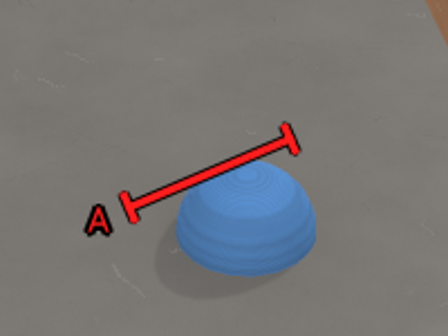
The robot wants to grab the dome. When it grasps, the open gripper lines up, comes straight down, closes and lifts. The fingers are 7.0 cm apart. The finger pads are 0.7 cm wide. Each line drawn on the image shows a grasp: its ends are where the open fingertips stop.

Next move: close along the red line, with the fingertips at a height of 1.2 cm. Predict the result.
A finger catches its edge, and pushes it aside.
